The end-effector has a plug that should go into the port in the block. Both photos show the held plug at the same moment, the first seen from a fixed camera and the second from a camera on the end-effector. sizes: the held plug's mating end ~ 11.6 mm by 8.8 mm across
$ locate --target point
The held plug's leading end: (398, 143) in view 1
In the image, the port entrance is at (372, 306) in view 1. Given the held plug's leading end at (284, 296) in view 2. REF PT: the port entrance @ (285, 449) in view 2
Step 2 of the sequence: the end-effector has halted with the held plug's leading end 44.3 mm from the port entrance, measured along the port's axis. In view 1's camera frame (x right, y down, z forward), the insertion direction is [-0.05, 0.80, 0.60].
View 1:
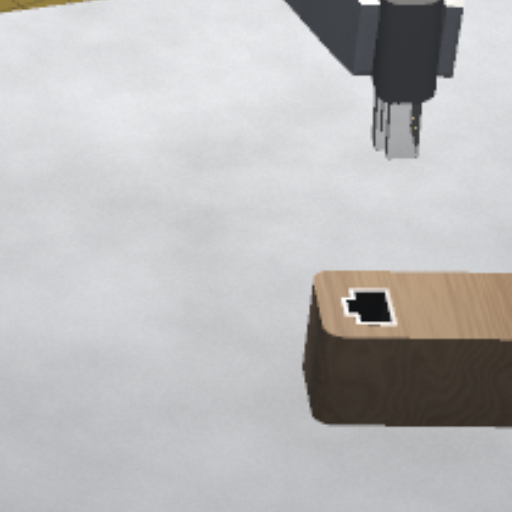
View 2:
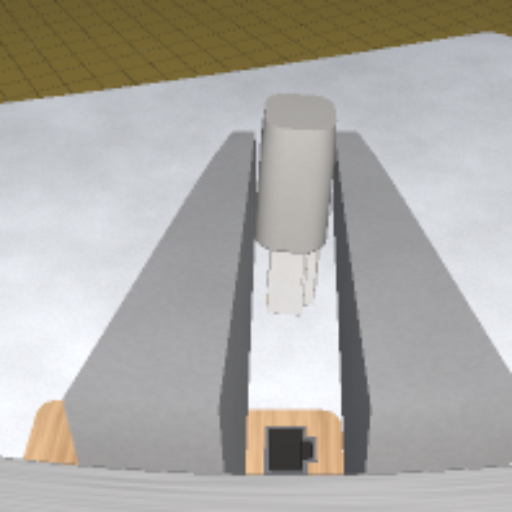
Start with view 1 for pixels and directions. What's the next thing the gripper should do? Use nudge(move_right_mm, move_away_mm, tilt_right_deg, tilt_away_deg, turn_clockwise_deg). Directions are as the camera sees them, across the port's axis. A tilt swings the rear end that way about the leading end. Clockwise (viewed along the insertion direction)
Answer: nudge(-0.4, 2.0, 3, 5, 0)
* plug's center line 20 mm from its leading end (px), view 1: (404, 65)
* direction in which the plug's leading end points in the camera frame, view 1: [0.02, 0.75, 0.66]
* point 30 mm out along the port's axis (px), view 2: (284, 356)
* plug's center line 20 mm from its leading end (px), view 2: (292, 207)
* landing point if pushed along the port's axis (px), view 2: (285, 442)
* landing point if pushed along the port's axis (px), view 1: (373, 312)
